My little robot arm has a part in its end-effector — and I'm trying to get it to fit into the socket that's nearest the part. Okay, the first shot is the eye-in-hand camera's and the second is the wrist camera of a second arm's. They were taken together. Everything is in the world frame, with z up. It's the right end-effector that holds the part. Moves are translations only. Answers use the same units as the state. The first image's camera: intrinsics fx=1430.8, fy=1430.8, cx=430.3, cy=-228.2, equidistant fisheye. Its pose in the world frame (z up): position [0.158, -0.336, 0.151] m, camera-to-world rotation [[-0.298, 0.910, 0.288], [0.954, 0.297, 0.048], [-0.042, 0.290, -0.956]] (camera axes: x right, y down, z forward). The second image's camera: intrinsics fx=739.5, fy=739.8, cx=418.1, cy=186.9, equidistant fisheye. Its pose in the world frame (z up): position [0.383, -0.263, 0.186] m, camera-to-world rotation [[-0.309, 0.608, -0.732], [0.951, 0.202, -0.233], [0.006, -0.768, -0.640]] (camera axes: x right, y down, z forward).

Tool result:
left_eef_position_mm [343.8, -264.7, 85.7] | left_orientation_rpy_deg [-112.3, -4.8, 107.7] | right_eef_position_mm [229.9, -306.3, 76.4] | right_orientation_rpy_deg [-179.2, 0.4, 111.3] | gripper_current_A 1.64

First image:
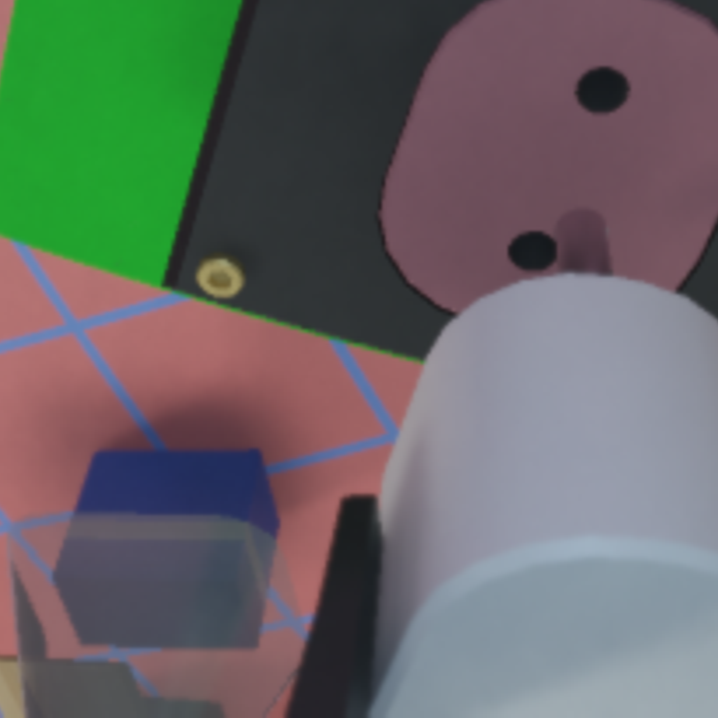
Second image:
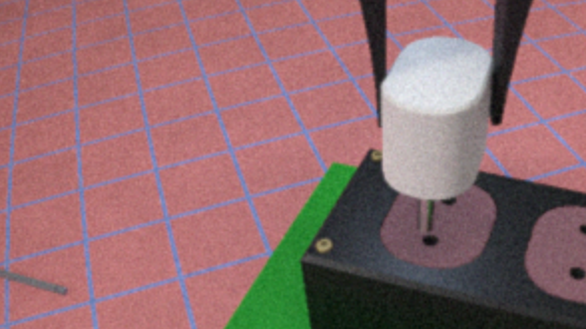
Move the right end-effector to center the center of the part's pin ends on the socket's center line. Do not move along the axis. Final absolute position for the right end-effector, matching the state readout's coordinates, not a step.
[222.7, -306.6, 76.4]
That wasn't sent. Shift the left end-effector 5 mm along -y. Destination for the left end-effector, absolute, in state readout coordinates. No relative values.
[343.8, -269.7, 85.7]
